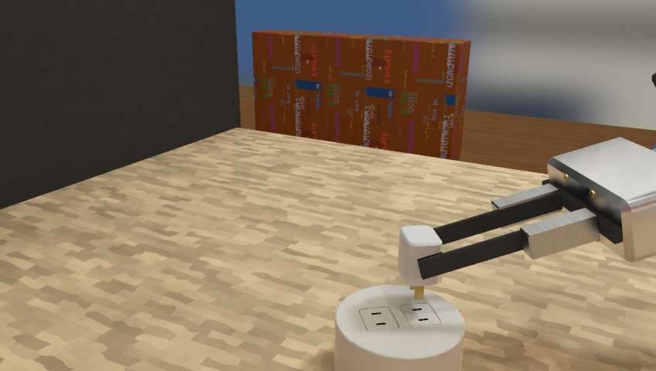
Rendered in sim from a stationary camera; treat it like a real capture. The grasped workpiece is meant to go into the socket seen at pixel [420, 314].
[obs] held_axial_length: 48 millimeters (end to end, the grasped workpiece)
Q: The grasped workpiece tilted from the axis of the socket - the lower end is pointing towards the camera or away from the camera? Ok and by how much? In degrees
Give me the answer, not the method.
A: 0°
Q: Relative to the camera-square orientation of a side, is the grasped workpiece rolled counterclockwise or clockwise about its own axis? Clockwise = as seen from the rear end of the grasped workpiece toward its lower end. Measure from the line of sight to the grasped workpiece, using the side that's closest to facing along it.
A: Counterclockwise
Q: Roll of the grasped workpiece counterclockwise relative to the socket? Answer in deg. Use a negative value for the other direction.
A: -4
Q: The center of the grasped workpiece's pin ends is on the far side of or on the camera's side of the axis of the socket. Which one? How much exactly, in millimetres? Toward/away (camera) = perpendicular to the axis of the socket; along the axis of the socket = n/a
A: 16 mm to the far side
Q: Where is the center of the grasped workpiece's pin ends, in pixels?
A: (416, 294)
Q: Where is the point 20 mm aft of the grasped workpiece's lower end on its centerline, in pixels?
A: (418, 269)
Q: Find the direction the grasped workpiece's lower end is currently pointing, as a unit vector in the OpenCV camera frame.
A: [-0.01, 0.94, 0.34]
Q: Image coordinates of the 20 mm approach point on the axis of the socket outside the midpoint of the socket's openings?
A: (422, 289)
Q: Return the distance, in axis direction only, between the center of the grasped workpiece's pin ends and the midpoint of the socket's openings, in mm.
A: 7
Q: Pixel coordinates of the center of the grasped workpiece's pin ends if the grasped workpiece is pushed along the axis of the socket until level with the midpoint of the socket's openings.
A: (415, 301)
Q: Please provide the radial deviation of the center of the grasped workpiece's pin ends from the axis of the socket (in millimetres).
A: 16
